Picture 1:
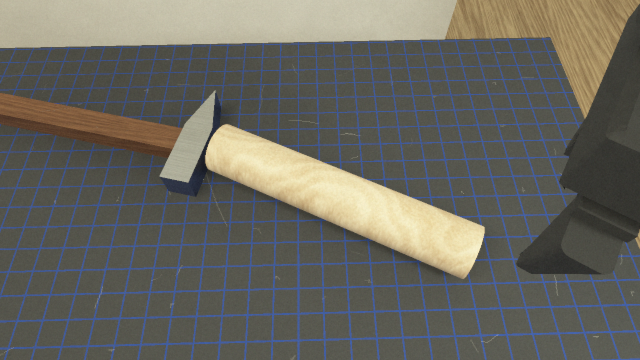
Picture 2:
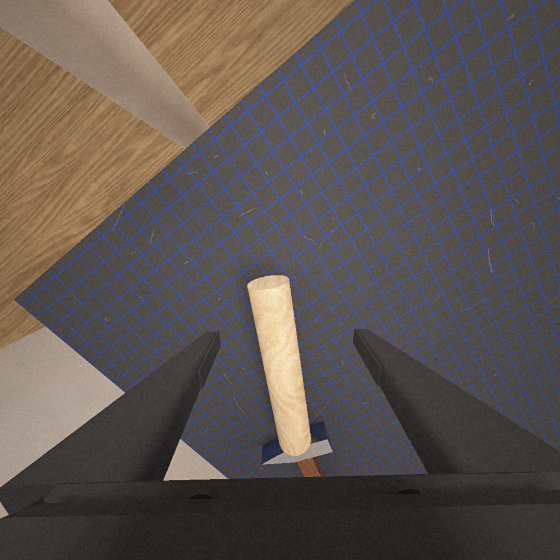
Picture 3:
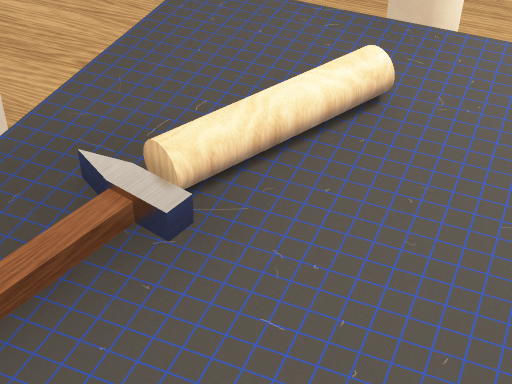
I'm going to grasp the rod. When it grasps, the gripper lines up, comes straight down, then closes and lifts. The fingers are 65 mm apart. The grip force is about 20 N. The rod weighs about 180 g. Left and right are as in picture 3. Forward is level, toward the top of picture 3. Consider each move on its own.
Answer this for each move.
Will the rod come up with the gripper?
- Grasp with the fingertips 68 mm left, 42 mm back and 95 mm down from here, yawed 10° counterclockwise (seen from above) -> No
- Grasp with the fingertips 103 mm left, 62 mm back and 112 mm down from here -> Yes
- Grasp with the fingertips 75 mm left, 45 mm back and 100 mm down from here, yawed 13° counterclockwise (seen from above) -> No
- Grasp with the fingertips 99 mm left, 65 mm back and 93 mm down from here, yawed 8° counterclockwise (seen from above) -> No
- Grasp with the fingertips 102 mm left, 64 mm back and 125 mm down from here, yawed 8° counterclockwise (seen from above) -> Yes
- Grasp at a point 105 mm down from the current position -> No
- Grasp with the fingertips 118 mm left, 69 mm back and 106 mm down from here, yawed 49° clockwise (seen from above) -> No
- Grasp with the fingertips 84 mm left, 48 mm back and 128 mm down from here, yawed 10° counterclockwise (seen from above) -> Yes
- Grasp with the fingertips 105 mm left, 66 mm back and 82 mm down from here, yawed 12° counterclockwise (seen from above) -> No
